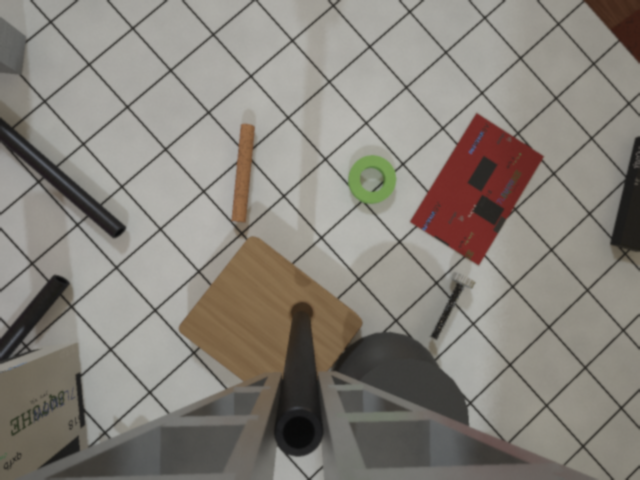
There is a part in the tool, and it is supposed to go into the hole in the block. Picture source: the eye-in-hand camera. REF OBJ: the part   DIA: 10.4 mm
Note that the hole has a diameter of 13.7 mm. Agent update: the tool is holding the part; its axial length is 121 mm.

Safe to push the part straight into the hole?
Yes. It's lined up and straight, so guide it straight in.
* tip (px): (301, 320)
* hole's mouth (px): (301, 313)
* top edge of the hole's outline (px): (301, 302)
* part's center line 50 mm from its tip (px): (300, 344)
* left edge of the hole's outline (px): (290, 314)
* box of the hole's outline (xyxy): [290, 302, 313, 325]
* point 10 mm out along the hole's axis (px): (301, 317)
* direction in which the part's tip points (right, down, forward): [-0.05, 0.03, 1.00]

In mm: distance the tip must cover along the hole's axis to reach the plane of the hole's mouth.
Can't tell exactly from nearly end-on: roughly 14 to 36 mm. A side view would help.
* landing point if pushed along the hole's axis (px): (301, 315)
